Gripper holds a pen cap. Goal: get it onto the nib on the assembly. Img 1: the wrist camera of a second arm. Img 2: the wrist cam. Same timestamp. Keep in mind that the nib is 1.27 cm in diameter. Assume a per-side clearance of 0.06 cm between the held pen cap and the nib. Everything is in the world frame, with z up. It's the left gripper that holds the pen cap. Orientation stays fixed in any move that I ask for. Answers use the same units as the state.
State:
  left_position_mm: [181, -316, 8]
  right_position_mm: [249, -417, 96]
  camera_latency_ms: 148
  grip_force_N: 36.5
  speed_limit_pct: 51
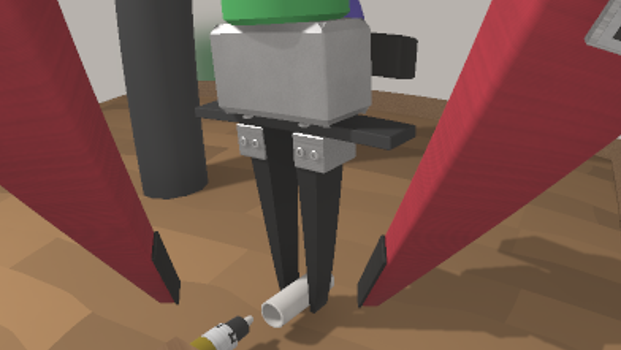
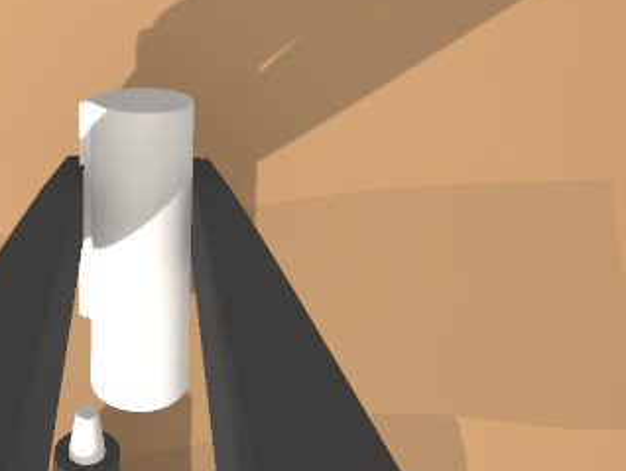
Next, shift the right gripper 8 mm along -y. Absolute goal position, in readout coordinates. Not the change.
[249, -425, 96]
